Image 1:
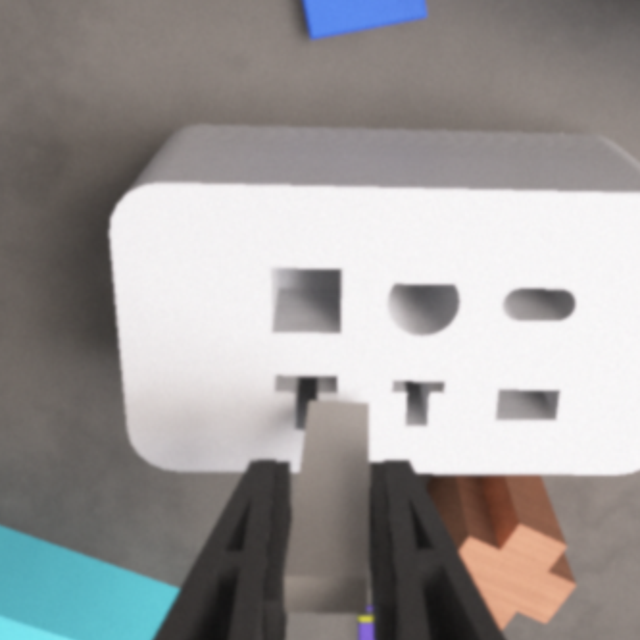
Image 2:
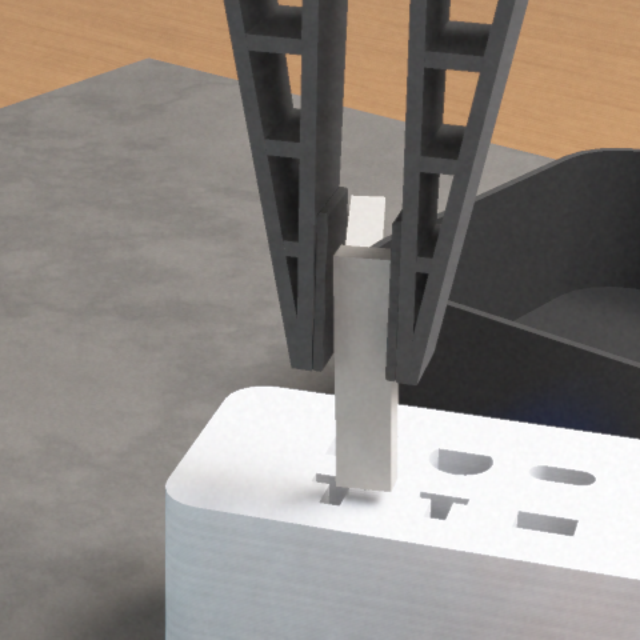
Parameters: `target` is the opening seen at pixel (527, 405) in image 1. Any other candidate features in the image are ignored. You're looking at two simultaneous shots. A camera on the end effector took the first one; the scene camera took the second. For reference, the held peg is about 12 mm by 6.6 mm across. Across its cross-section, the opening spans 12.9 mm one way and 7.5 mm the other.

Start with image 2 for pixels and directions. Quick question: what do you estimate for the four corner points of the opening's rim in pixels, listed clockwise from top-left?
(517, 510), (579, 520), (573, 537), (511, 527)
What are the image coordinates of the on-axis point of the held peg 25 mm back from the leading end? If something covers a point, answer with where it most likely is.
(366, 374)
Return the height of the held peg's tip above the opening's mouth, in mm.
3.6
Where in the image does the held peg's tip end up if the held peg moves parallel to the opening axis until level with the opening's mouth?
(366, 497)
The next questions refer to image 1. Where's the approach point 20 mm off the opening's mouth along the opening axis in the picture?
(549, 459)
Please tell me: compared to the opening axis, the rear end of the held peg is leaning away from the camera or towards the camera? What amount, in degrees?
1.4° towards
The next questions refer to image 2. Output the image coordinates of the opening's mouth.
(545, 523)
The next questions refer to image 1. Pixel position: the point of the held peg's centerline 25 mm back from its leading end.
(334, 488)
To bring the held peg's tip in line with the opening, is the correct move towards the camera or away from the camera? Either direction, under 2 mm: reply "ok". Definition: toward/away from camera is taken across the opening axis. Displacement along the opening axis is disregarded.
away
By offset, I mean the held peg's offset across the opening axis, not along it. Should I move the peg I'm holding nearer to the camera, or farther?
I should move it farther.
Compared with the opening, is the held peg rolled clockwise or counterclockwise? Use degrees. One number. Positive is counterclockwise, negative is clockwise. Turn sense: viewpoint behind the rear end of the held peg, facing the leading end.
0.6
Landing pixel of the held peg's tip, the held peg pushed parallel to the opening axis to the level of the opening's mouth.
(339, 407)
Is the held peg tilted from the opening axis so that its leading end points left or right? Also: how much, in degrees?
2.2° right
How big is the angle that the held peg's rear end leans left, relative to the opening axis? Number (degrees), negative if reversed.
2.2
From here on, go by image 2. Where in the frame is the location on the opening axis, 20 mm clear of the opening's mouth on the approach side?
(552, 437)
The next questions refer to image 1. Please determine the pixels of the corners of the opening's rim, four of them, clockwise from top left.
(497, 388), (561, 389), (556, 421), (494, 420)
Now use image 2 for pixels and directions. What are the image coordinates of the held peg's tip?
(367, 482)
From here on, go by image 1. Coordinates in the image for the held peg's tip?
(339, 416)
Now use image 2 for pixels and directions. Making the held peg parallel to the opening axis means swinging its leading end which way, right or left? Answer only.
left
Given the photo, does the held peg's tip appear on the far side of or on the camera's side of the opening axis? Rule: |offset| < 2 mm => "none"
far side
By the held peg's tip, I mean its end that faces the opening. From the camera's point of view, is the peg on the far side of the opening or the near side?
The far side
